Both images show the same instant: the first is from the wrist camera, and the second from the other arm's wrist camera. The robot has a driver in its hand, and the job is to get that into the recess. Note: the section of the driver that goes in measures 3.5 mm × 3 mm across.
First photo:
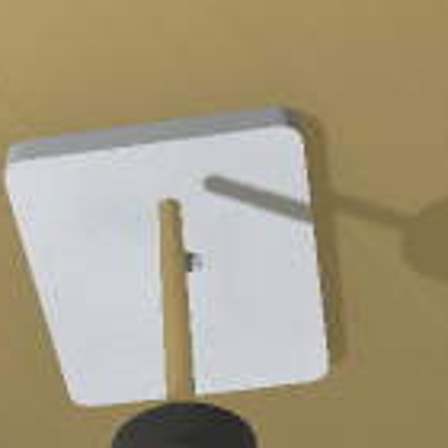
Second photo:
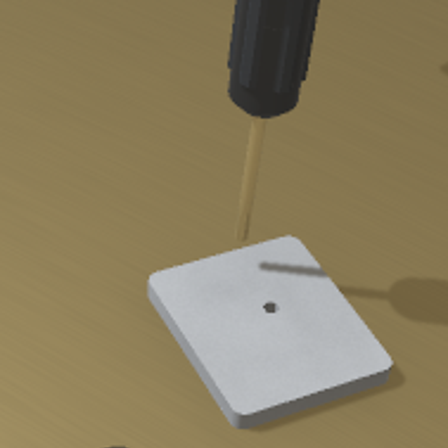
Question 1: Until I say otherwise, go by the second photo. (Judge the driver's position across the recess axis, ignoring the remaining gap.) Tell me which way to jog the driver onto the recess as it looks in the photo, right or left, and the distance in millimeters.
Right, 10.0 millimeters
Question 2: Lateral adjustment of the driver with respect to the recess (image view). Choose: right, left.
Right
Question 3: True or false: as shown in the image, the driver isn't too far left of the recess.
False
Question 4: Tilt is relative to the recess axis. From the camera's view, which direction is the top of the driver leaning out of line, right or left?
Right
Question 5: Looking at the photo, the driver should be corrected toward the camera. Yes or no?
Yes
